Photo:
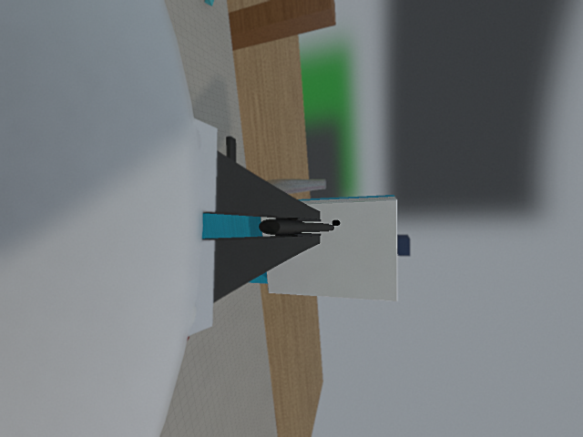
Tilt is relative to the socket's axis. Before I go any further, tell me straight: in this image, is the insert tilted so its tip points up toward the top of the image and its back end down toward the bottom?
No
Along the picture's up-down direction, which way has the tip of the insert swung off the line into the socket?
Downward
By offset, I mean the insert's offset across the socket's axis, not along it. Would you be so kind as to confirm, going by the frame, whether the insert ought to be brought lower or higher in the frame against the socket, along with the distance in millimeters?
Lower, 2 mm
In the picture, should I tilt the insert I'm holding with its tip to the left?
Yes
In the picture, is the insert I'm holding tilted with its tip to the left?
No
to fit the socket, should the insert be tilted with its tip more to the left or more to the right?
left
